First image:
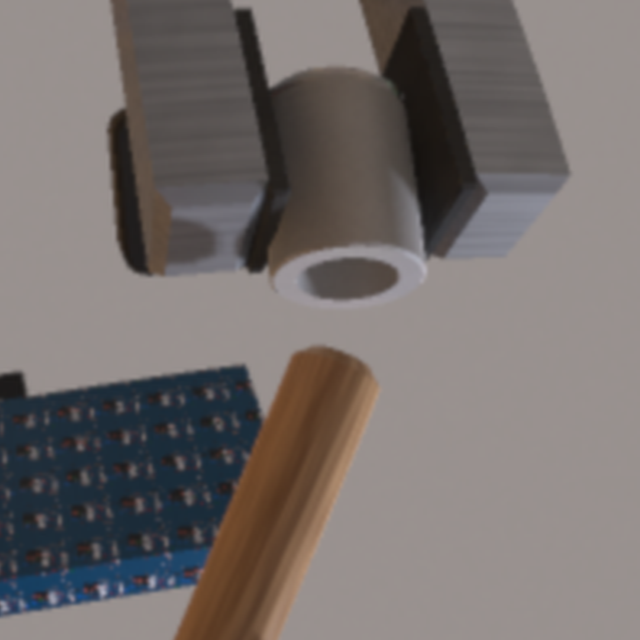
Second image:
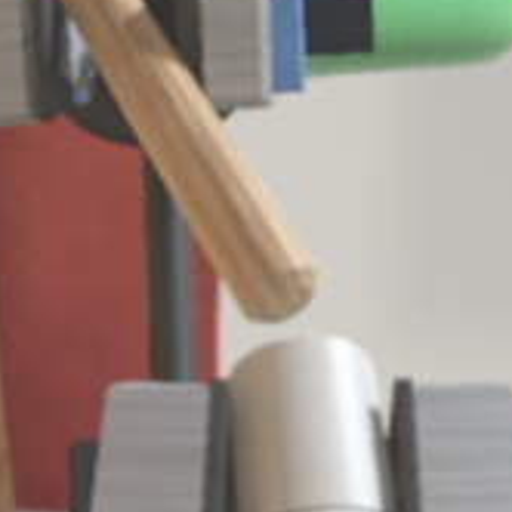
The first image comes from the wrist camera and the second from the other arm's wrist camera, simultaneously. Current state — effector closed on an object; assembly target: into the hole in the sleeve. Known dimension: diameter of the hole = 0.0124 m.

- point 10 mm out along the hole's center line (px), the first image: (354, 357)

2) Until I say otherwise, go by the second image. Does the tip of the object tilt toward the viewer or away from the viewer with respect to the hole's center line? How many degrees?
away, 12°

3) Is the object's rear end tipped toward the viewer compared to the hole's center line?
yes
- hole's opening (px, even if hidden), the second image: (300, 378)
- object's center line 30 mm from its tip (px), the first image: (246, 590)
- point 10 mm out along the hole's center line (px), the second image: (292, 316)
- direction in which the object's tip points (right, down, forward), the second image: [0.49, 0.77, -0.40]

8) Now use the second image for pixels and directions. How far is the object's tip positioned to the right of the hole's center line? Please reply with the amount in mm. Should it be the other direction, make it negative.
-0.5

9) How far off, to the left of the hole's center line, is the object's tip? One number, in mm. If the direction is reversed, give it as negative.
0.5

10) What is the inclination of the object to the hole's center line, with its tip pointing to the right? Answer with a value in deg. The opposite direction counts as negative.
23

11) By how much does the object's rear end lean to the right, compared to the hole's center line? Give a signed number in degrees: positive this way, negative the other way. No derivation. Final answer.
-23
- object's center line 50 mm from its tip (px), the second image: (134, 58)
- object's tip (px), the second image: (287, 305)
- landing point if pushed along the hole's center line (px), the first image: (336, 292)

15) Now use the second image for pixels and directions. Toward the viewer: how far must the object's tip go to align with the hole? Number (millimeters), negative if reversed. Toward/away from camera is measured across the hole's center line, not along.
-3.8
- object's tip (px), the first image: (341, 359)
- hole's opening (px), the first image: (348, 279)
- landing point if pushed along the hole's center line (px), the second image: (294, 361)
